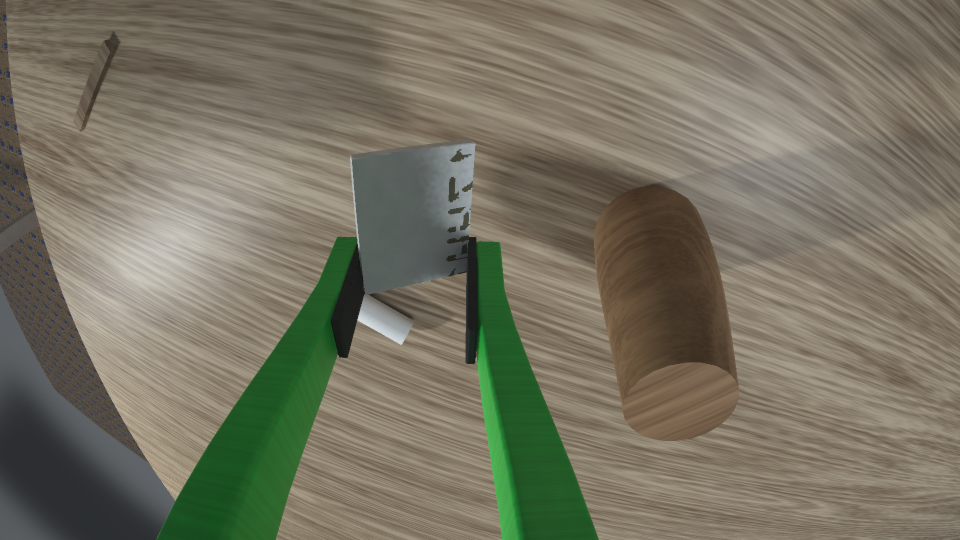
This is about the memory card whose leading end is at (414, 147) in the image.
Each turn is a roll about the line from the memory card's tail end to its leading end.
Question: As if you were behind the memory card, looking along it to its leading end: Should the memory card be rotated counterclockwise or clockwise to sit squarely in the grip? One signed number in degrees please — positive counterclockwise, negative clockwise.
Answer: 24

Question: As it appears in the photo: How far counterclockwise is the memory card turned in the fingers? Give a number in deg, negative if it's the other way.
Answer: 24

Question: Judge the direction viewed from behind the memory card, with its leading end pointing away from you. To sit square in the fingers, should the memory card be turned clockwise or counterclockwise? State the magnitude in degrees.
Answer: 24° counterclockwise

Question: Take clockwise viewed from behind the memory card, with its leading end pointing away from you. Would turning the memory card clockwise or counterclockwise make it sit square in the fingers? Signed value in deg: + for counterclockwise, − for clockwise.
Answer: 24

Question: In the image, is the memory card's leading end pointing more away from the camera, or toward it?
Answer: toward
